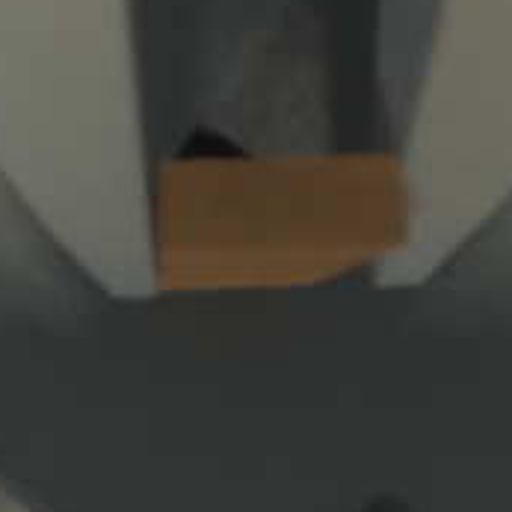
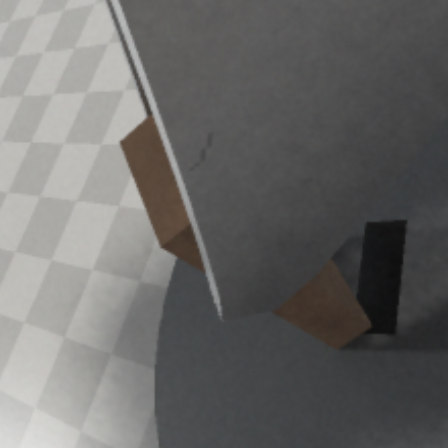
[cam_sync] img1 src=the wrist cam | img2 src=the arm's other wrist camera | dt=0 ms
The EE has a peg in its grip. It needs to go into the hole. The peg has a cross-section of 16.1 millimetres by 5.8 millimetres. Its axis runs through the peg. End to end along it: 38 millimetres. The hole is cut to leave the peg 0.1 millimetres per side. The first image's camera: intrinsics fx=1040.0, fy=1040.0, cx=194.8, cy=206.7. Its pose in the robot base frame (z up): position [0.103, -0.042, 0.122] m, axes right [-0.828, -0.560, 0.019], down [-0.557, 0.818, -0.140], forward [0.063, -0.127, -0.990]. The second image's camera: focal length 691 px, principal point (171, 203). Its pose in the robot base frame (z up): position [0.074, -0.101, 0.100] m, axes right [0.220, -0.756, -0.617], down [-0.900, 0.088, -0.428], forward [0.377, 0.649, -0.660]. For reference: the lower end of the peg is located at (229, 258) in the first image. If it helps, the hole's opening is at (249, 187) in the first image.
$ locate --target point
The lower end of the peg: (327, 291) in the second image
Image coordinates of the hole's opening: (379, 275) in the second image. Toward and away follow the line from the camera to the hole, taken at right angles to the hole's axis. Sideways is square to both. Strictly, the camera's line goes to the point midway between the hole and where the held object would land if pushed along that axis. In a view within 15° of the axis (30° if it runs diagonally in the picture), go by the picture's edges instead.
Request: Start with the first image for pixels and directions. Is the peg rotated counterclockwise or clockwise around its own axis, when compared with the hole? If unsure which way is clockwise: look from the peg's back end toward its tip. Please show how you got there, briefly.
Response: Across its tip, its midline runs from (228, 229) to (231, 287)
Matched to the hole, that would run from (245, 234) to (213, 282)
So it's rolled about 36° counterclockwise
Final answer: Counterclockwise
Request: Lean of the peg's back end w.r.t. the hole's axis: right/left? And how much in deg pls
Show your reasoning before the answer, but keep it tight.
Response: Tip at (229, 258)
30 mm back along its center line: (267, 219)
If it were straight, that would be at (251, 220)
The difference has a component of 16.5 px right
At about 13.7 px/mm, that's 16.5 / 13.7 = 1.2 mm
Its back end leans asin(1.2 / 30) = 2° that way, so its tip points left
Final answer: Right, 2 deg
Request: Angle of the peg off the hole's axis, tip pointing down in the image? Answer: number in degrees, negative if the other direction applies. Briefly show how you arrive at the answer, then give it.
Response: Tip at (229, 258)
30 mm back along its center line: (267, 219)
If it were straight, that would be at (251, 220)
The difference has a component of 1.5 px up in the image
At about 13.61 px/mm, that's 1.5 / 13.61 = 0.1 mm
Its back end leans asin(0.1 / 30) = 0° that way
Final answer: 0
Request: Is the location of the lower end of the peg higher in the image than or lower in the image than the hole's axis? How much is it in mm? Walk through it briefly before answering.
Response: Tip at (229, 258), hole at (249, 187)
Gap along the axis ≈ 0.5 mm
Pushed straight in, it lands at (229, 258)
Its miss has a component of 71.2 px down in the image
Scale that way ≈ 9.69 px/mm
Offset = 71.2 / 9.69 = 7.3 mm
Final answer: Lower, 7.3 mm
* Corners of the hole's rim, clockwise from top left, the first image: (200, 120), (331, 207), (299, 256), (167, 167)
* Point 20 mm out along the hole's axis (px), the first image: (266, 149)
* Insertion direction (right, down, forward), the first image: [-0.02, 0.14, 0.99]
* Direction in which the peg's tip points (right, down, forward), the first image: [-0.06, 0.14, 0.99]
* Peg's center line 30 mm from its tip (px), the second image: (206, 206)
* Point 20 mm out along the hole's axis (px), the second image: (308, 214)
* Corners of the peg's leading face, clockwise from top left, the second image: (287, 261), (319, 238), (372, 326), (336, 350)
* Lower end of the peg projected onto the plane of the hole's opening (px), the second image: (329, 292)
